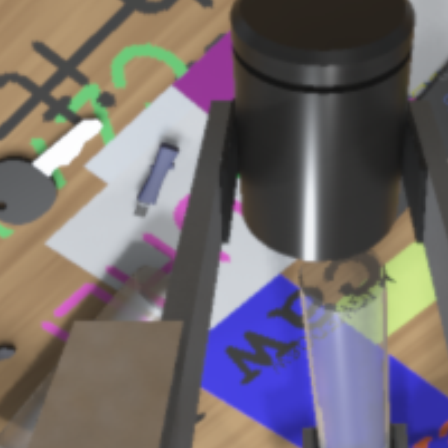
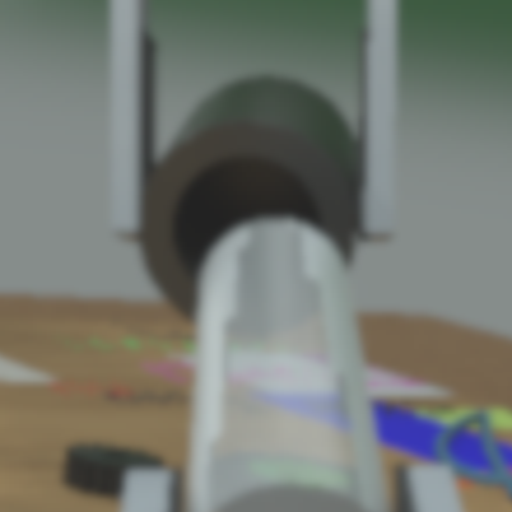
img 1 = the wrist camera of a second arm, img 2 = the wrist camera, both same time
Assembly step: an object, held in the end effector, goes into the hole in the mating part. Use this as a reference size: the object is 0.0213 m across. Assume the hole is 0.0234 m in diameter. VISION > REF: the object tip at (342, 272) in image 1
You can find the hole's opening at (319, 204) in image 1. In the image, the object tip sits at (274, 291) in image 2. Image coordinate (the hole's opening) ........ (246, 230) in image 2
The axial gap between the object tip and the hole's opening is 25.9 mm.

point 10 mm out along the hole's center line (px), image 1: (318, 236)
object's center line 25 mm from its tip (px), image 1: (346, 332)
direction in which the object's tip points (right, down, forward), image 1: [-0.08, -0.73, -0.68]
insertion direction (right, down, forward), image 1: [0.00, -0.77, -0.63]
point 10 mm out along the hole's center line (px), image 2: (241, 244)
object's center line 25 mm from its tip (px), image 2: (277, 348)
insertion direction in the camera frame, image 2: [0.08, -0.36, 0.93]
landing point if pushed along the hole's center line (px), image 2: (284, 251)
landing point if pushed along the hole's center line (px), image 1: (345, 194)
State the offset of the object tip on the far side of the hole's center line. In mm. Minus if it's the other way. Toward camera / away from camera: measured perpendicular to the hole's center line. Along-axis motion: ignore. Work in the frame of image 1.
3.4
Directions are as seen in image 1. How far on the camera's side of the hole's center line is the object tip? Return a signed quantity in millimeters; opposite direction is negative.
-3.4
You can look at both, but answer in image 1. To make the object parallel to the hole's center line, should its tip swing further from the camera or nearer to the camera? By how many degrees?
4° further
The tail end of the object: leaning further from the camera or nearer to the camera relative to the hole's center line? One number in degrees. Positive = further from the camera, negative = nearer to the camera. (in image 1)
4
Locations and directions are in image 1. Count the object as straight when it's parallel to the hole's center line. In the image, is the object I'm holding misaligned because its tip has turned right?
No
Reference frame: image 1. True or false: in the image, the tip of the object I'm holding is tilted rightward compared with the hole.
False
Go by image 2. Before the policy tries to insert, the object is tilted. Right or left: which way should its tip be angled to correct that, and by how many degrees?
Right, 4 degrees
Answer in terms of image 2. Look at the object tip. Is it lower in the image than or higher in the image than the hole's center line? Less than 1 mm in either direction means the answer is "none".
lower
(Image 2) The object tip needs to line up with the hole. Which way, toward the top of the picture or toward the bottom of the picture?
up
